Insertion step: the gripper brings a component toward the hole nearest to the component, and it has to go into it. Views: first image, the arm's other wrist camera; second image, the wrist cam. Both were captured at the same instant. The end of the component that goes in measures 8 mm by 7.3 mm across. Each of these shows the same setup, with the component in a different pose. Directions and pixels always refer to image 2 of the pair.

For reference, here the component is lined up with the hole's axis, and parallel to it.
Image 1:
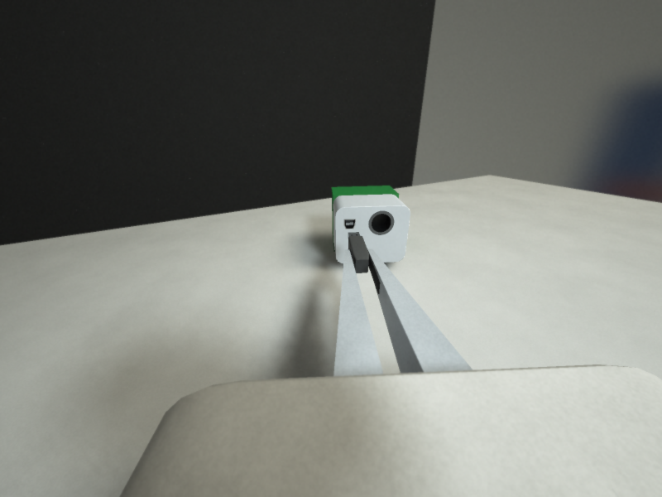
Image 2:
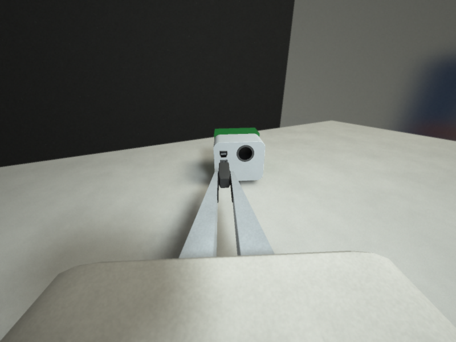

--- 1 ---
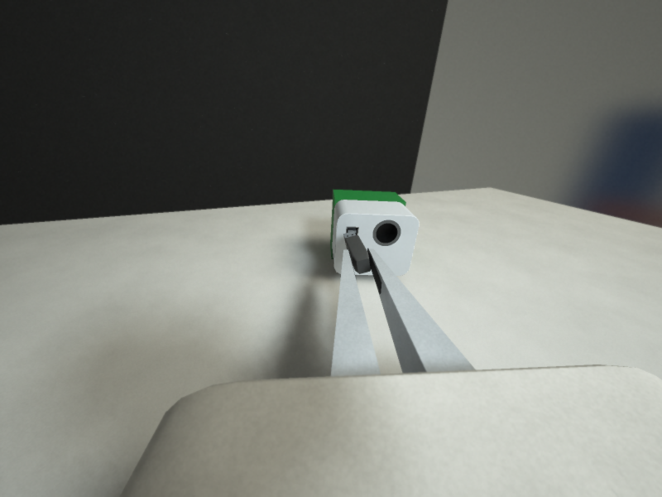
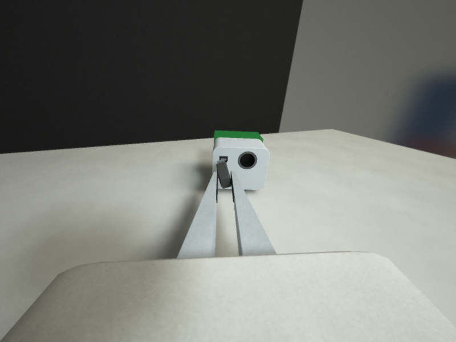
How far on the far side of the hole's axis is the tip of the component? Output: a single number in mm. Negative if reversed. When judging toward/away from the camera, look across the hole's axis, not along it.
1.4

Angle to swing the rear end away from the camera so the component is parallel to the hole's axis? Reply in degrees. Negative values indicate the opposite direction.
0.0

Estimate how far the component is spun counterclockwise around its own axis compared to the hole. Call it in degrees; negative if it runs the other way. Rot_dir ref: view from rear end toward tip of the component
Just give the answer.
15.7

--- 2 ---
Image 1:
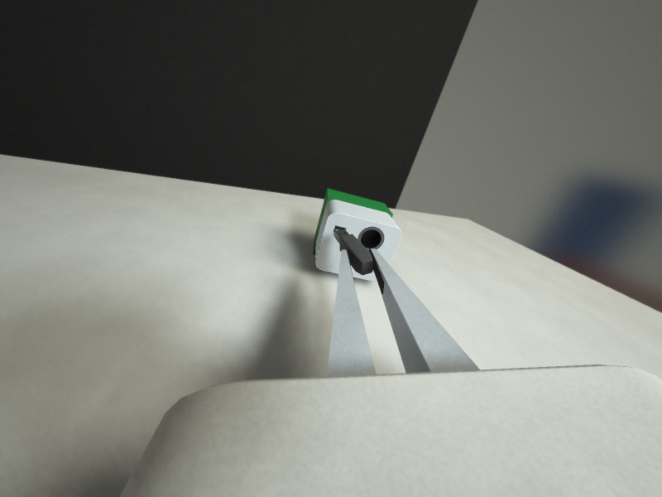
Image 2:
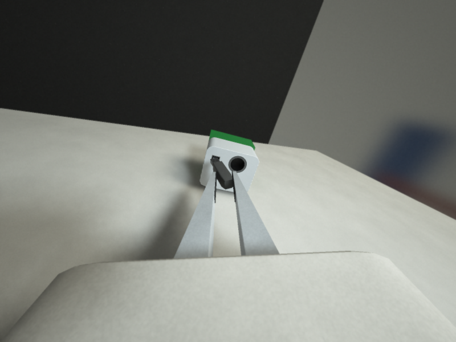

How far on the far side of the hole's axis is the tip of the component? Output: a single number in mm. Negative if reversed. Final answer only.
-3.6

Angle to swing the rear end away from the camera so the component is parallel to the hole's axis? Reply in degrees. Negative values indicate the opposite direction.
-4.0

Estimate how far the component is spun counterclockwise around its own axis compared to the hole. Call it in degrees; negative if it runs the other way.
17.4

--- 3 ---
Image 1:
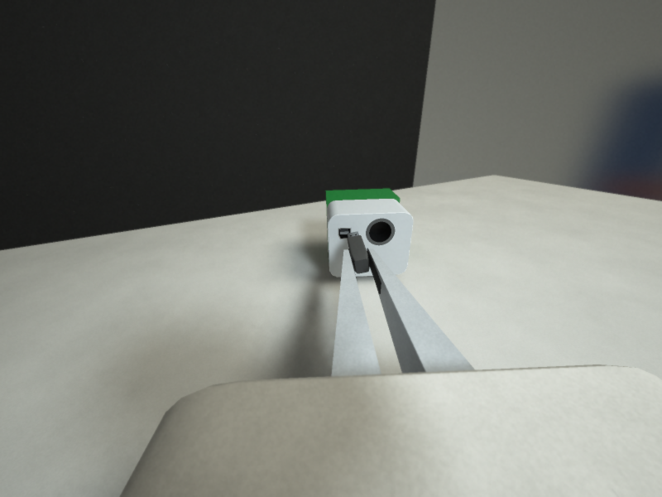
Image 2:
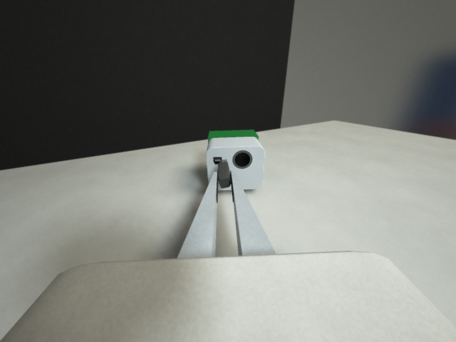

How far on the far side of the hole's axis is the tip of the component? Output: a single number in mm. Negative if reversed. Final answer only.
2.3

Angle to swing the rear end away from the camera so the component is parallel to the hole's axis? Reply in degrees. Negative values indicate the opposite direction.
0.0

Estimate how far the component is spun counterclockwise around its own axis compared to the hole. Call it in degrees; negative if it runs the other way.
10.4

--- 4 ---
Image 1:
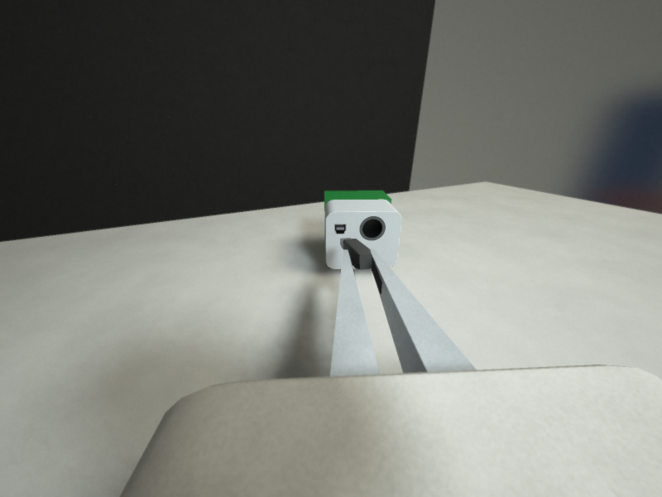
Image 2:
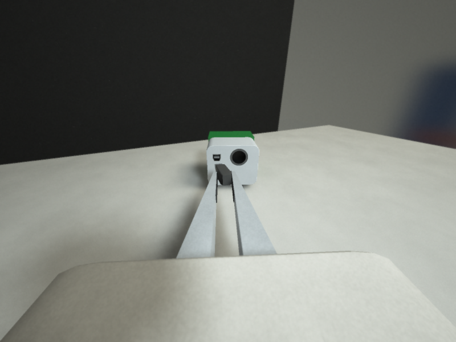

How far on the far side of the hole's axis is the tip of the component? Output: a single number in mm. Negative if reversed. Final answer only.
2.2

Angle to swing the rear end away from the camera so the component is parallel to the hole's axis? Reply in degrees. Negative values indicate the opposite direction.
9.9

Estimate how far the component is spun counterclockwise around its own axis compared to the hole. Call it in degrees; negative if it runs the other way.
1.1

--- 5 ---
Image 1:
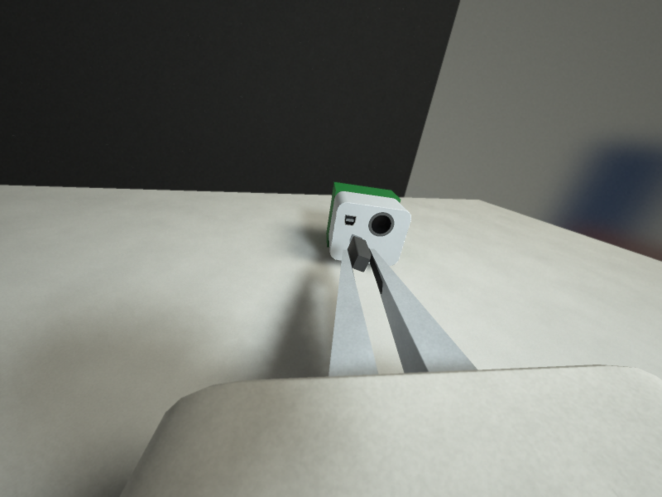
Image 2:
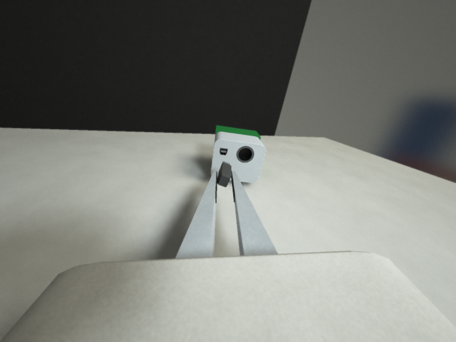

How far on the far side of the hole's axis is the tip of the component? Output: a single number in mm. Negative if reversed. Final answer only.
6.7

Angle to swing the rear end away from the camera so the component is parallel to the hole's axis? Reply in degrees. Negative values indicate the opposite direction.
6.0

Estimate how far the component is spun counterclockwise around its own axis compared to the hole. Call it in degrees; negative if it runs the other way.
-13.0
